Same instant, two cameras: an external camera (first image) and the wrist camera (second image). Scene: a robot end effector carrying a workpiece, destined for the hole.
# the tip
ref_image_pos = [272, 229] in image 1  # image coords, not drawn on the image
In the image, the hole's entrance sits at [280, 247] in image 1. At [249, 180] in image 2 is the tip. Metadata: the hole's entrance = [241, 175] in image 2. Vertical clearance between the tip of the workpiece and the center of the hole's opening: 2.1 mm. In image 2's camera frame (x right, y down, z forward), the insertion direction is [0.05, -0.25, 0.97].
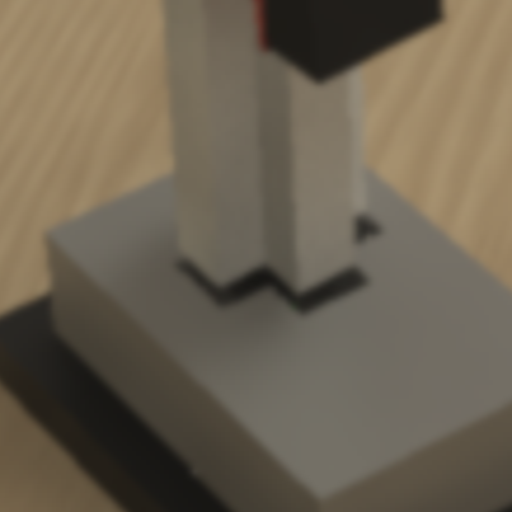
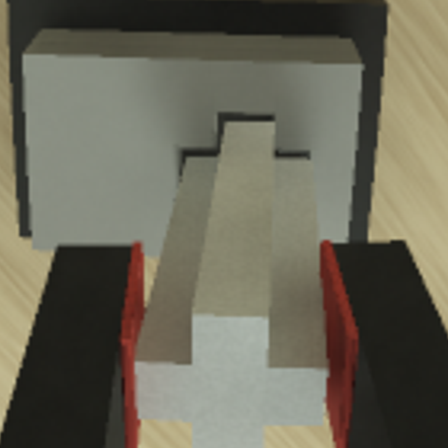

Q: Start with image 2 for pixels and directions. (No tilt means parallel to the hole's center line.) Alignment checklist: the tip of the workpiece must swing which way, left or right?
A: left

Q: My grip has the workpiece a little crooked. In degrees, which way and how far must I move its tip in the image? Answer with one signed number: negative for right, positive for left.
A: 2.5°

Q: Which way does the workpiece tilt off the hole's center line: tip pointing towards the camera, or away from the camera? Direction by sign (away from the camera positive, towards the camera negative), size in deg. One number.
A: 1.6

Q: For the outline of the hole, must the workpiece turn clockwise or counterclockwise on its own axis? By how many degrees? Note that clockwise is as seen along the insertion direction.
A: clockwise, 1.4°
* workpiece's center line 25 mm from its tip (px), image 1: [265, 80]
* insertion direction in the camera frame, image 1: [0.06, 0.78, 0.62]
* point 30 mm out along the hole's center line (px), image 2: [242, 256]
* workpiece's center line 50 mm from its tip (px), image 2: [235, 328]
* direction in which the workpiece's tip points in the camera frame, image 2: [0.09, -0.22, 0.97]
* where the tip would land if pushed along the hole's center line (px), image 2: [249, 175]
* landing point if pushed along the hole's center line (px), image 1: [273, 242]
